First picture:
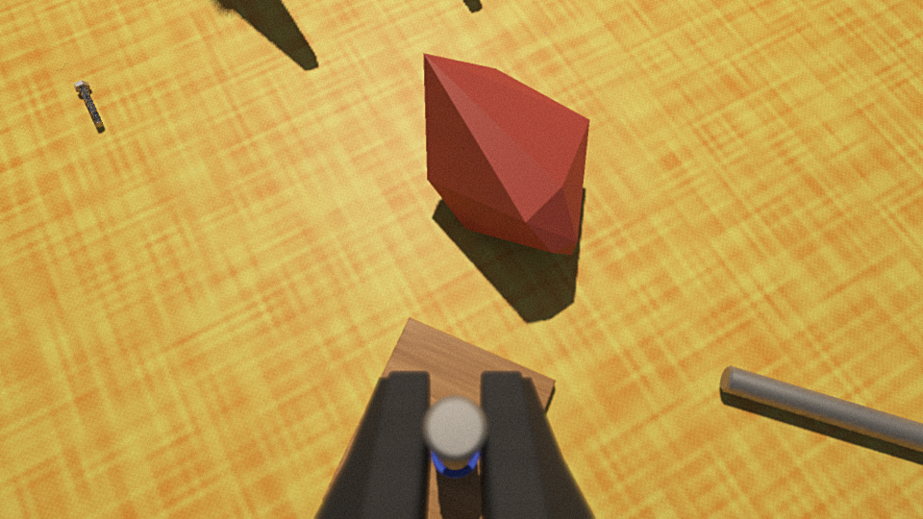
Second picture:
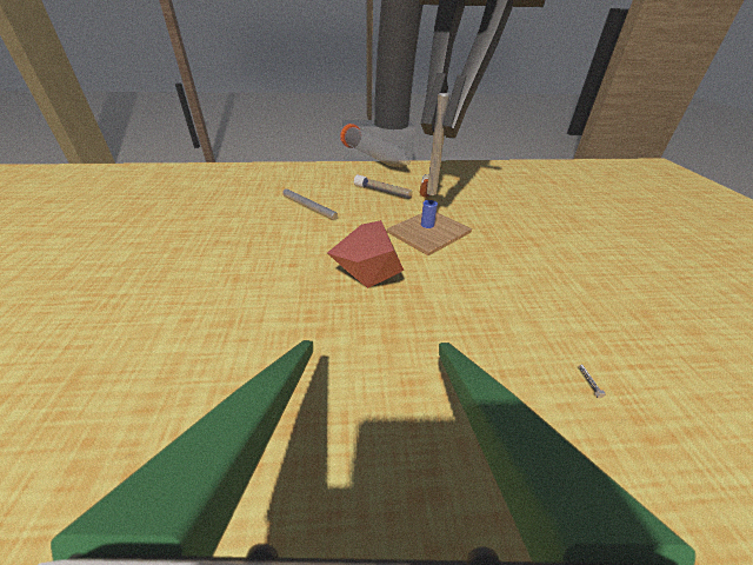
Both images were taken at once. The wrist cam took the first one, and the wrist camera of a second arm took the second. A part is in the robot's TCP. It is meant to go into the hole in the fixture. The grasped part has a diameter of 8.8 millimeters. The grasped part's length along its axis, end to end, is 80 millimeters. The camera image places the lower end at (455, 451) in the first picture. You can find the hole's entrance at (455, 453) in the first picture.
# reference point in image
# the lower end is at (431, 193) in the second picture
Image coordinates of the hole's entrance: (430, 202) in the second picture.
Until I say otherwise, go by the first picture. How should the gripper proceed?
It's lined up and straight, so slide it straight in.
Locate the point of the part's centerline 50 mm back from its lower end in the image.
(455, 440)
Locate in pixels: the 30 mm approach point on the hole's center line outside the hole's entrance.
(455, 447)
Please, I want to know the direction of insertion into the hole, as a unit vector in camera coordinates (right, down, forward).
[-0.02, 0.33, 0.94]
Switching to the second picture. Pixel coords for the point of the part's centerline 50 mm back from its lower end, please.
(438, 135)
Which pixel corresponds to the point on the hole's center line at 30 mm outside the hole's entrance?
(434, 170)
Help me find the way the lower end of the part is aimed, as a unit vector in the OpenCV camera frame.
[-0.02, 0.78, 0.62]
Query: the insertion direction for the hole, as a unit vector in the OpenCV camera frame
[-0.02, 0.78, 0.62]
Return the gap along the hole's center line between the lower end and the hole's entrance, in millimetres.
9 mm
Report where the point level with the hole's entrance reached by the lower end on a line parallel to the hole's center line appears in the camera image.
(430, 202)
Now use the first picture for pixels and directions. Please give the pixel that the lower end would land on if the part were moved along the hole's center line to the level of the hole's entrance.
(455, 453)
